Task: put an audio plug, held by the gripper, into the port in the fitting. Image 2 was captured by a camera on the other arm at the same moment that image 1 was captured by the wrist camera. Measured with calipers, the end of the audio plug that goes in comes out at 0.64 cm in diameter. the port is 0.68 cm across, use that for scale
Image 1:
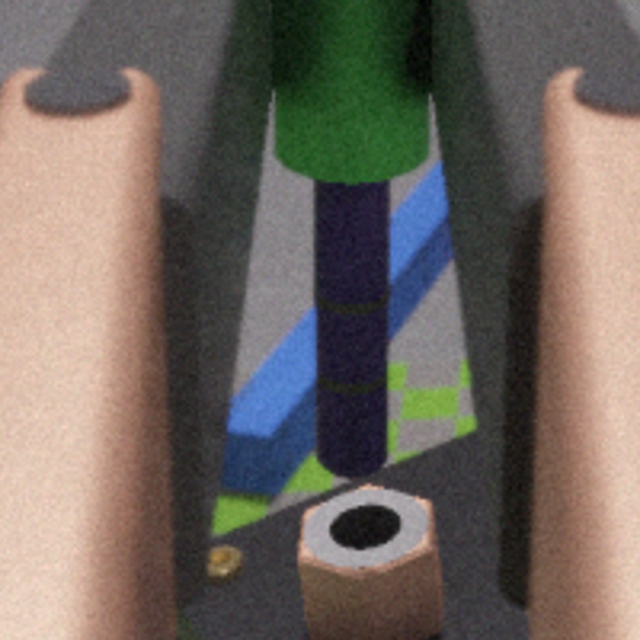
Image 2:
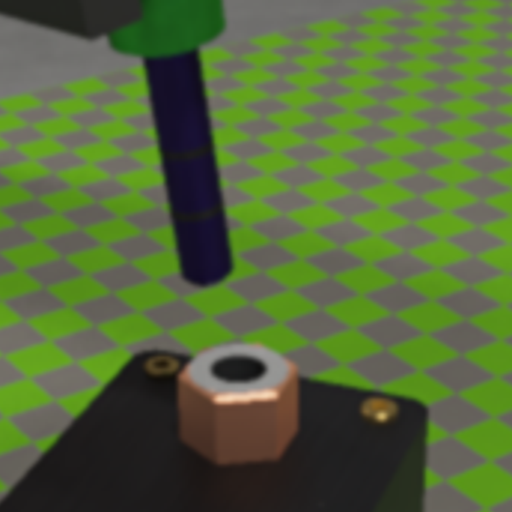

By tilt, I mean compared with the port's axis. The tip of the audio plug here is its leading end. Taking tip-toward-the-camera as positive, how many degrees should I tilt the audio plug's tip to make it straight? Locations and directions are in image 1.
3.7 degrees
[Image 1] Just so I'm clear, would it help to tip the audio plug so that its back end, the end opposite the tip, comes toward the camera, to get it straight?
No
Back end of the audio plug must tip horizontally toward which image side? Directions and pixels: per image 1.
Left
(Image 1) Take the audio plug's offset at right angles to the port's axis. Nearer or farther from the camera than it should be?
nearer
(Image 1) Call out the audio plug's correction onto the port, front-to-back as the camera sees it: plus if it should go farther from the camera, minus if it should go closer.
+5 mm
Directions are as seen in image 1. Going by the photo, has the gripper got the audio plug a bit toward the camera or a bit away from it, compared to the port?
A bit toward the camera, 5 mm.
